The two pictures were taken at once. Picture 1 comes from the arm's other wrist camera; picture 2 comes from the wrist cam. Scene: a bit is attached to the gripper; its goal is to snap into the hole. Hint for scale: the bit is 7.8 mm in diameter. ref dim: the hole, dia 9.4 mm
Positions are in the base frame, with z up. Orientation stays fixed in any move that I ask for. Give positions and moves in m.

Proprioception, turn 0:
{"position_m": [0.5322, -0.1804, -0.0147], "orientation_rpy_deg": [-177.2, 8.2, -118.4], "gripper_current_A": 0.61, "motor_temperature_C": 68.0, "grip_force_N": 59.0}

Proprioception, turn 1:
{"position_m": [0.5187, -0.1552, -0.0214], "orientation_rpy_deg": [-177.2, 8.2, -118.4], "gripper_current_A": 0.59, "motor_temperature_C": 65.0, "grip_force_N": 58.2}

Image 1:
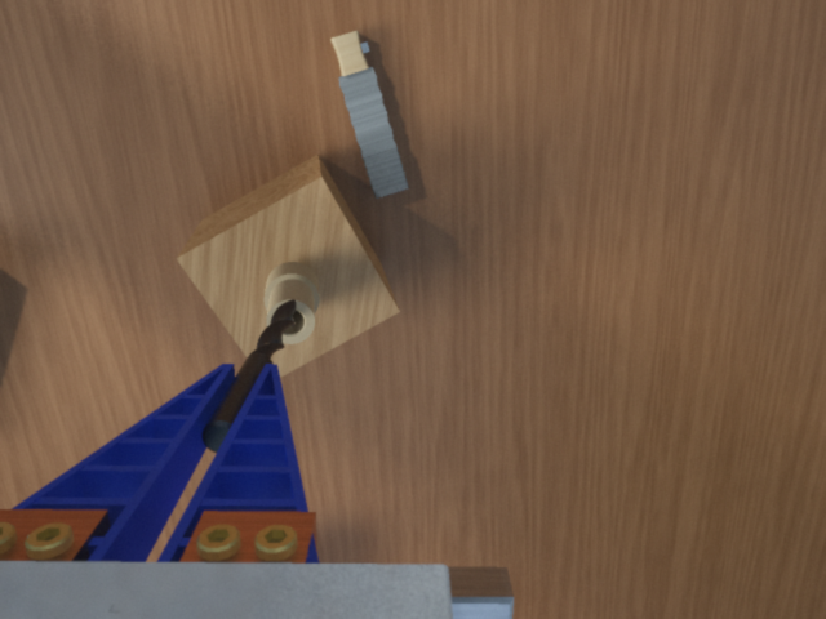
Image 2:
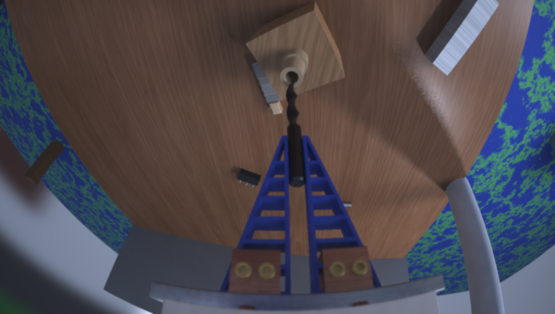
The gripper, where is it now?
[0.5187, -0.1552, -0.0214]
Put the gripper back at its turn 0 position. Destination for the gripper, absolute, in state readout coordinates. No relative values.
[0.5322, -0.1804, -0.0147]
